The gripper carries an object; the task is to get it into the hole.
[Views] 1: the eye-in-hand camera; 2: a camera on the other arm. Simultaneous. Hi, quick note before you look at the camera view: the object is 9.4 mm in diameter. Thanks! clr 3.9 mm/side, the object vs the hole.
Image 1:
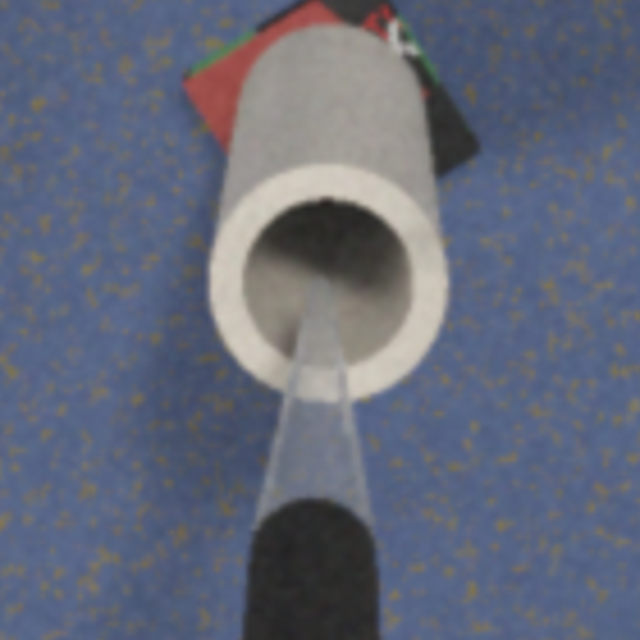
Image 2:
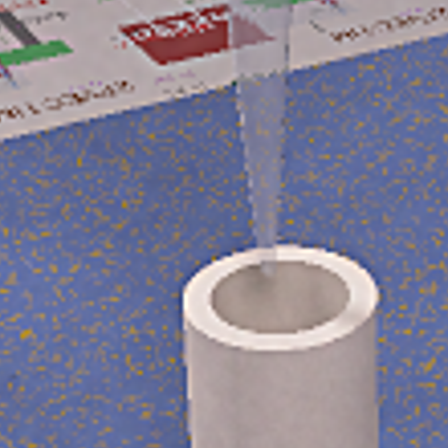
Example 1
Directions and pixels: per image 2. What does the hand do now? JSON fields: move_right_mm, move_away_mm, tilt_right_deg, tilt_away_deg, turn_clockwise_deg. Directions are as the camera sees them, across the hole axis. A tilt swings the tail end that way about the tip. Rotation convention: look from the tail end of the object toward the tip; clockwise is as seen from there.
{"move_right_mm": 1.3, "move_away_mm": 0.5, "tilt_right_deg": 0, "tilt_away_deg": 0, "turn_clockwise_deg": 0}
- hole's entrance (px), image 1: (328, 283)
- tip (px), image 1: (320, 286)
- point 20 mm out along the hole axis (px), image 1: (326, 374)
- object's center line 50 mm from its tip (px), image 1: (312, 570)
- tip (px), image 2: (268, 271)
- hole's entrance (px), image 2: (280, 296)
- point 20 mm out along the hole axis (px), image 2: (275, 152)
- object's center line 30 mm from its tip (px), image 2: (260, 47)
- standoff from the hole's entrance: 3.9 mm
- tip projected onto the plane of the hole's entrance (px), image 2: (269, 298)
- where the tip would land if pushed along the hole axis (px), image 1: (321, 270)
